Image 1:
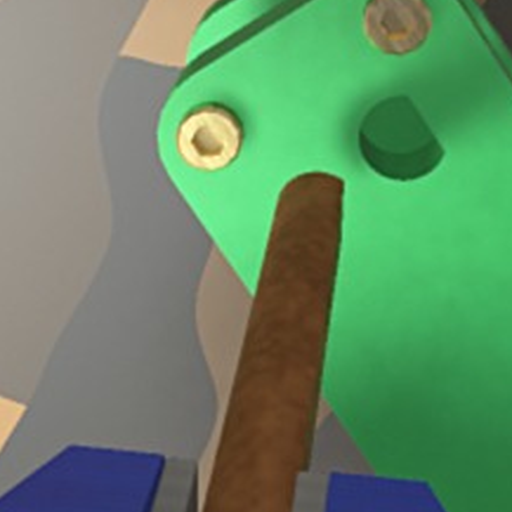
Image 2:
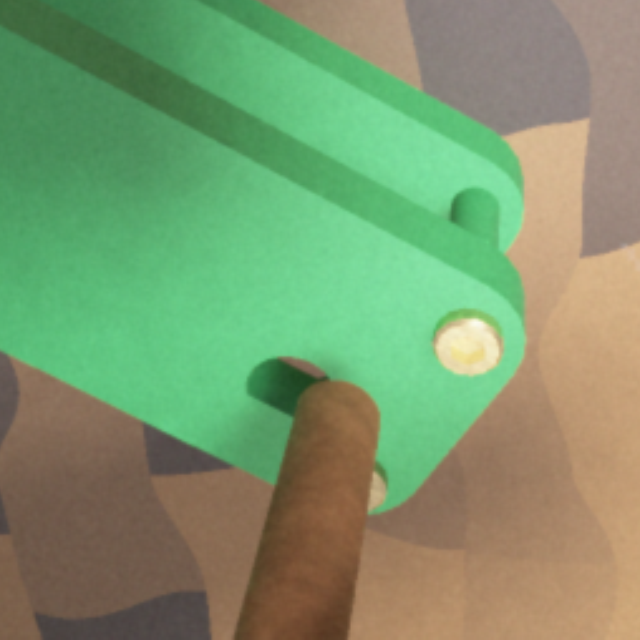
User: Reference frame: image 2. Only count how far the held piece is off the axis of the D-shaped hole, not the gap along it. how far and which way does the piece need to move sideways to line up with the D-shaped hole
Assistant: 4.4 mm left

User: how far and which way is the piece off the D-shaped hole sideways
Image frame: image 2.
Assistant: 4.4 mm right

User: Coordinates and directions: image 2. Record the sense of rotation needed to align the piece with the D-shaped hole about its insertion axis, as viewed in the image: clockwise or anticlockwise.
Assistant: anticlockwise

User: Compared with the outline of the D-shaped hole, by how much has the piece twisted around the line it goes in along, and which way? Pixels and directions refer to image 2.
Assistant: Clockwise, 35°.

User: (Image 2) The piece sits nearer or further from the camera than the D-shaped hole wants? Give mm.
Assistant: Nearer, 6.6 mm.

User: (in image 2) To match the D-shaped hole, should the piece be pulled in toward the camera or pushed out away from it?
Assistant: Pushed out

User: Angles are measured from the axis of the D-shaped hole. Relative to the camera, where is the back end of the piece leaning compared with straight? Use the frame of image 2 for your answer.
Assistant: Toward the camera

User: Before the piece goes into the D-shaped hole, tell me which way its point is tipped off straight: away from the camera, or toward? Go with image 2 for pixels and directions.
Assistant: Away

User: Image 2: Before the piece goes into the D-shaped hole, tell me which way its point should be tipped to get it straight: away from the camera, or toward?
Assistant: Toward
